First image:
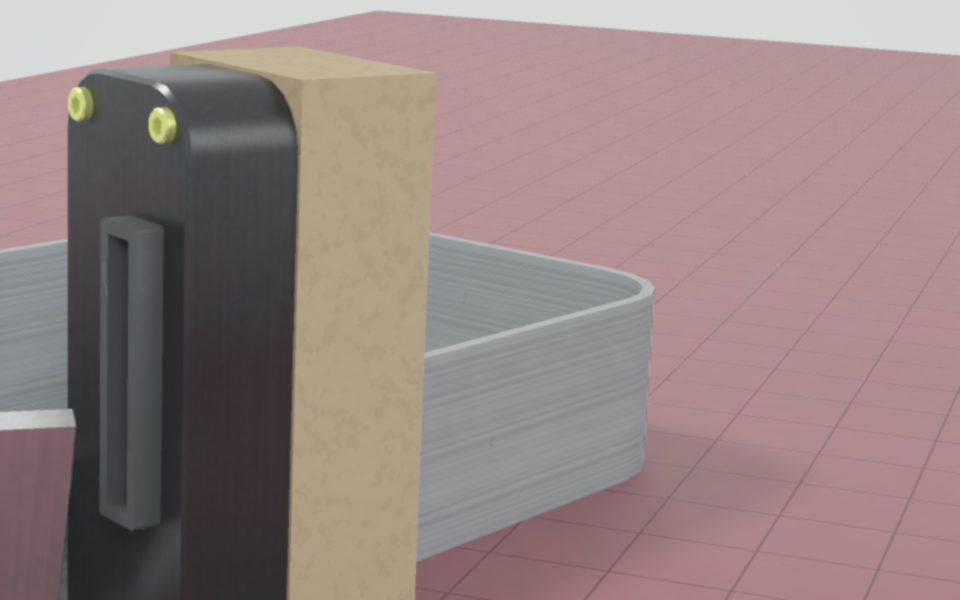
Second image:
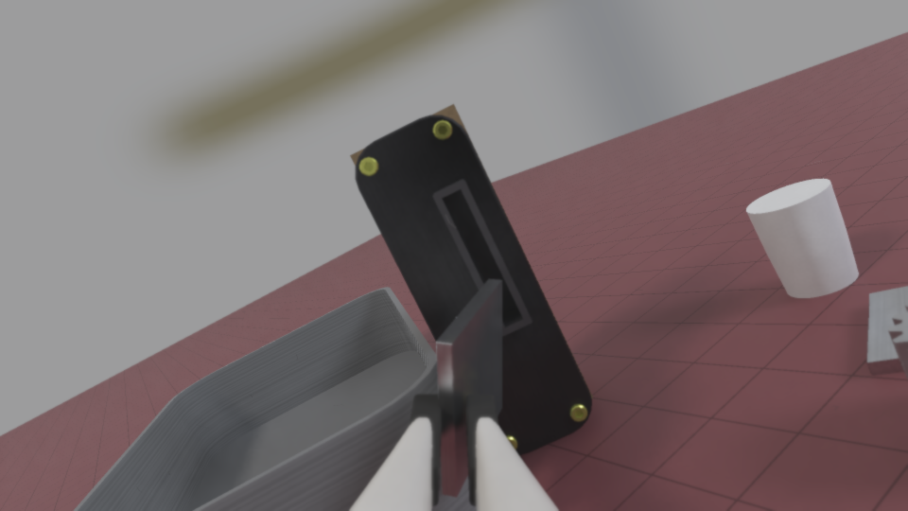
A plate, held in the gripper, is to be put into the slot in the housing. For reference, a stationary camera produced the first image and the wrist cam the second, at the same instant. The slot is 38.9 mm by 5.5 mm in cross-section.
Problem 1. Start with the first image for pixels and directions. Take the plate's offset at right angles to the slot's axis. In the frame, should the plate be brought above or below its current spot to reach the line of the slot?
Above
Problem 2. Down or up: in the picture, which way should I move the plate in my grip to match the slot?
up
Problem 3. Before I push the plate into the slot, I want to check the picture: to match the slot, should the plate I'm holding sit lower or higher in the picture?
higher
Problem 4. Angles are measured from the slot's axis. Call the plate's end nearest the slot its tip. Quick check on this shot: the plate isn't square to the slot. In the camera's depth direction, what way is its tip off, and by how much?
Toward the camera, 19°
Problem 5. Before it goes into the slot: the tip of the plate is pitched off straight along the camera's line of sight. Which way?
Toward the lens
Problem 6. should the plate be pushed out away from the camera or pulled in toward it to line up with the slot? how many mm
pulled in toward the camera, 13.5 mm
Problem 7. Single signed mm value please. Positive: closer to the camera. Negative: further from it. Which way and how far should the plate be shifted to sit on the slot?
13.5
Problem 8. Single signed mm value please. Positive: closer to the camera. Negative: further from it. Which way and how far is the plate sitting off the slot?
-13.5
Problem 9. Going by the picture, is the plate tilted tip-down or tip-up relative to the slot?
tip-down
